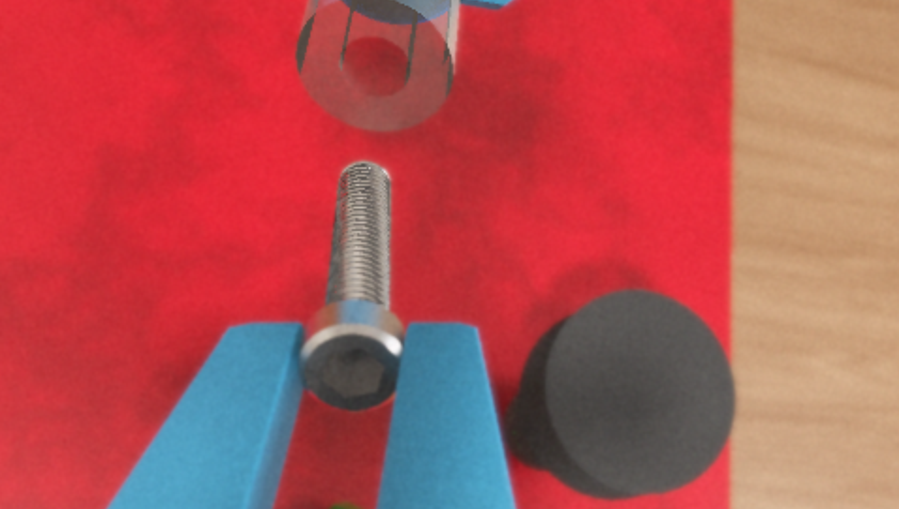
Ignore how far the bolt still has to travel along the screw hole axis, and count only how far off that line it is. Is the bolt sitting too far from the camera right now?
Yes

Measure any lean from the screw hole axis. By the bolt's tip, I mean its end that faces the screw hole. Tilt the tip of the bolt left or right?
Right

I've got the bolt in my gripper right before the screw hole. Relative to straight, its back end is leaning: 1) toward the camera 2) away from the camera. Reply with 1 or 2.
1

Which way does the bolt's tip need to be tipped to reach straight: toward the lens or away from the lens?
Toward the lens, by 14.5°.
